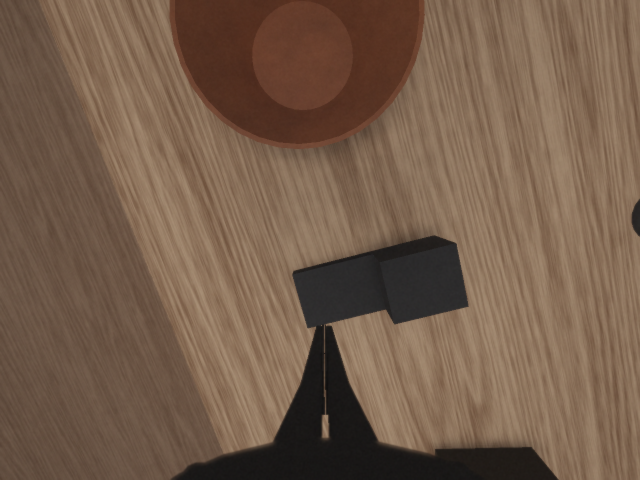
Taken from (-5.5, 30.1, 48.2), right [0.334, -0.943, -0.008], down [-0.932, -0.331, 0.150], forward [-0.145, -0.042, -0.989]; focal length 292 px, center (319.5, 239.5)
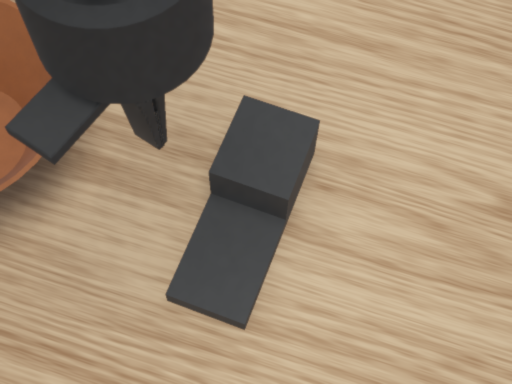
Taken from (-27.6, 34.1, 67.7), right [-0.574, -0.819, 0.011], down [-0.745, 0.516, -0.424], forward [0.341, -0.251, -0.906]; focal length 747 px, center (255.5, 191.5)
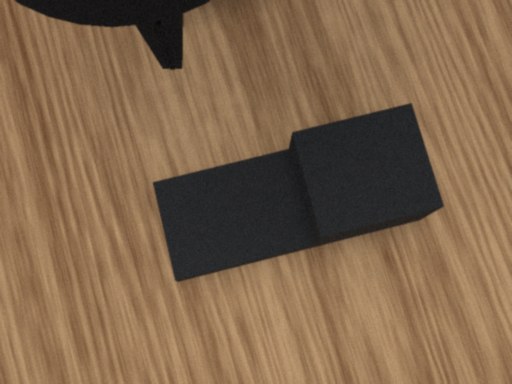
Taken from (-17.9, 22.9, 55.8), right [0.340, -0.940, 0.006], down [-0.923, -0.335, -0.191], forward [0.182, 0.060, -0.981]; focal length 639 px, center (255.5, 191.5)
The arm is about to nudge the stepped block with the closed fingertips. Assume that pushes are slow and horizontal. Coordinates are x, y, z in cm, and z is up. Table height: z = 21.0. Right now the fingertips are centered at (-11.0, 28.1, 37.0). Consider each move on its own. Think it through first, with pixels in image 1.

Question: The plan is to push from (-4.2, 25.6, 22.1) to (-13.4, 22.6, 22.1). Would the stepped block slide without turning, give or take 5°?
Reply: Center of mass: (393, 280)
Path: (375, 198) to (370, 303)
Looking along the push, its line passes 1.8 cm right of the center of mass.
Pushing on the right turns it counterclockwise.
Answer: No.

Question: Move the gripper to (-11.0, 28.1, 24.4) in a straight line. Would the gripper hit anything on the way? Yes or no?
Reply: Path of the gripper's tip: (324, 341) to (323, 266)
Height above the table: 16.0 cm to 3.4 cm
Nothing is in the way.
Answer: No

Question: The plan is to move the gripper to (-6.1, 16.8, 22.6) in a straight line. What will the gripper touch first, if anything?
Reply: Path of the gripper's tip: (324, 341) to (461, 252)
Height above the table: 16.0 cm to 1.6 cm
After 15.1 cm, a finger hits the stepped block at (446, 252).
Answer: The stepped block

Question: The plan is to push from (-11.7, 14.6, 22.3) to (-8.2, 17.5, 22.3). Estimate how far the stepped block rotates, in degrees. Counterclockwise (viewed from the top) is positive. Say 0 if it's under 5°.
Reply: Center of mass: (393, 280)
Path: (457, 315) to (444, 271)
Looking along the push, its line passes 4.7 cm right of the center of mass.
Pushing on the right turns it counterclockwise.
Answer: 19

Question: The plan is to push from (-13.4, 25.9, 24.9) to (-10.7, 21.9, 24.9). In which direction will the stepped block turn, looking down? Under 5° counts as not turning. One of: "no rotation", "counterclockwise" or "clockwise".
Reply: Center of mass: (393, 280)
Path: (337, 303) to (395, 289)
Looking along the push, its line passes 0.1 cm right of the center of mass.
That leaves almost no lever to turn it.
Answer: no rotation

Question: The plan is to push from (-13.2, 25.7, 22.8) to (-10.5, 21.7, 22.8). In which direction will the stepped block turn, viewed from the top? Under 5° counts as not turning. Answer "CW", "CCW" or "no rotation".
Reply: Center of mass: (393, 280)
Path: (340, 294) to (392, 281)
Looking along the push, its line passes 0.1 cm right of the center of mass.
That leaves almost no lever to turn it.
Answer: no rotation

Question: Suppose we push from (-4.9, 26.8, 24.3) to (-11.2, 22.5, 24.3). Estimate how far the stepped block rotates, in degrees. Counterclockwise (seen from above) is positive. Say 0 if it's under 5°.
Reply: Center of mass: (393, 280)
Path: (363, 201) to (384, 289)
Looking along the push, its line passes 1.1 cm right of the center of mass.
Pushing on the right turns it counterclockwise.
Answer: 23

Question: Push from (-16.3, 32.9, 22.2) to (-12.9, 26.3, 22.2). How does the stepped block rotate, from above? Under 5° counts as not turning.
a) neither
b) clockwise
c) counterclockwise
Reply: Center of mass: (393, 280)
Path: (255, 296) to (334, 286)
The line of the push goes through the center of mass.
That leaves almost no lever to turn it.
Answer: a
